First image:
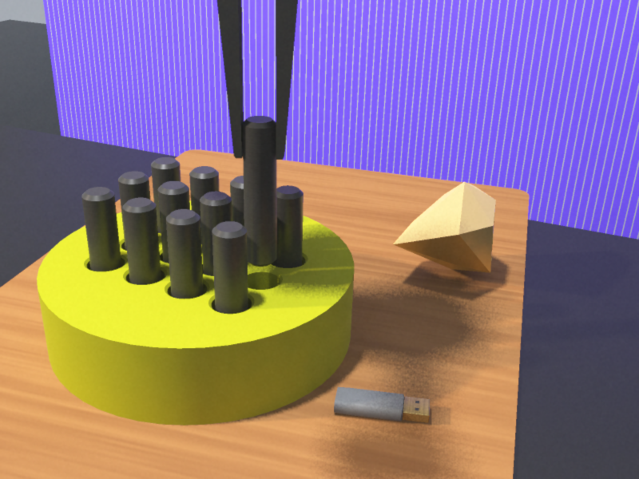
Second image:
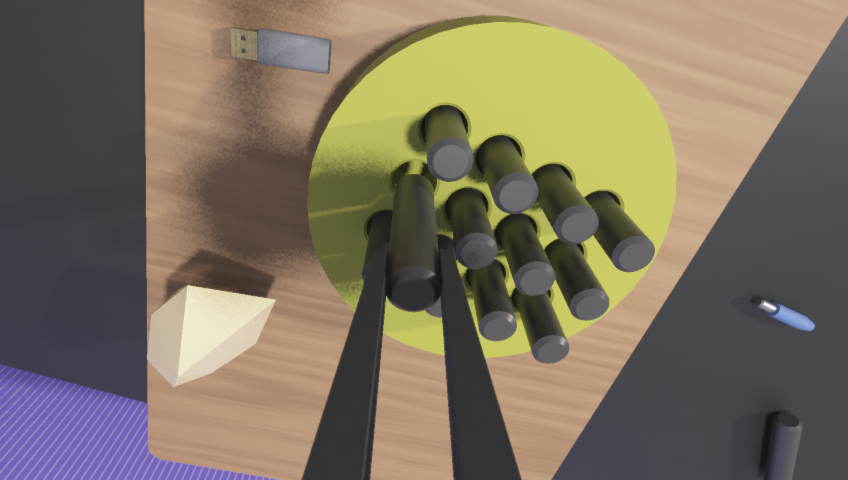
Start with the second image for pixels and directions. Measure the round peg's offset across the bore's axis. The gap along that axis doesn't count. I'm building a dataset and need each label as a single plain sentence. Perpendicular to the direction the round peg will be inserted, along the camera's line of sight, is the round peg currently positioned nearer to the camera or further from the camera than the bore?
It is positioned nearer to the camera.

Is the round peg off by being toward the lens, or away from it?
Toward the lens, 1.2 mm.

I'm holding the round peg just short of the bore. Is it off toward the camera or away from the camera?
It's off toward the camera.
